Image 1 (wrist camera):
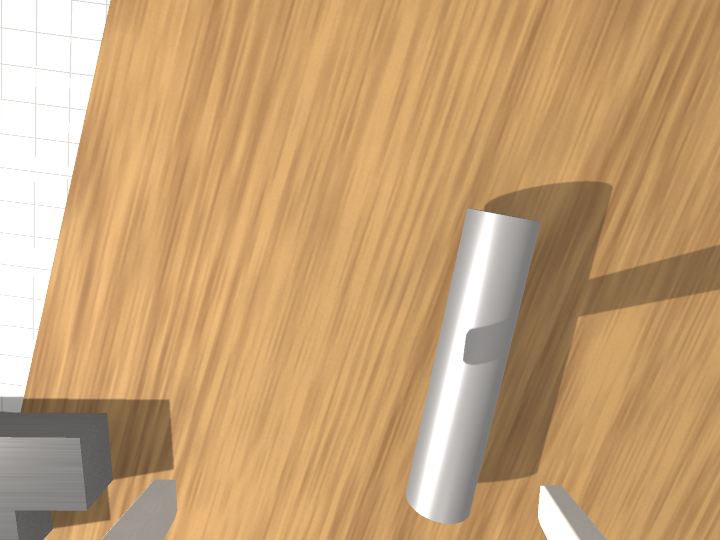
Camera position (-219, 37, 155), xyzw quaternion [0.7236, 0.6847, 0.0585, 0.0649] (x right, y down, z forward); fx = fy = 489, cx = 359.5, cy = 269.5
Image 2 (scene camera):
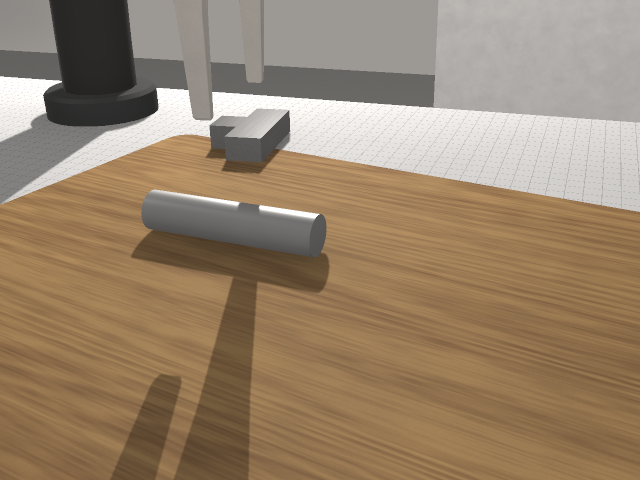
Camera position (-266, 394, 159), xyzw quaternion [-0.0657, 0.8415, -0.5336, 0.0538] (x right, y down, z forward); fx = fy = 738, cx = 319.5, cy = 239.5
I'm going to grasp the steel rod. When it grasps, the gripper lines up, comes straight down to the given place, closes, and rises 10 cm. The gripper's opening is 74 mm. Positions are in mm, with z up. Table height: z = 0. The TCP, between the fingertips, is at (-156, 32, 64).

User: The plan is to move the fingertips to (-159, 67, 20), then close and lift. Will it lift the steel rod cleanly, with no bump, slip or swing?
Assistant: No

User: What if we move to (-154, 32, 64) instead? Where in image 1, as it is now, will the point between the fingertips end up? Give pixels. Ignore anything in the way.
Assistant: (358, 505)

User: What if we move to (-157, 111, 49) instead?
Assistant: (695, 435)

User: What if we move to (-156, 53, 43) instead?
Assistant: (444, 440)
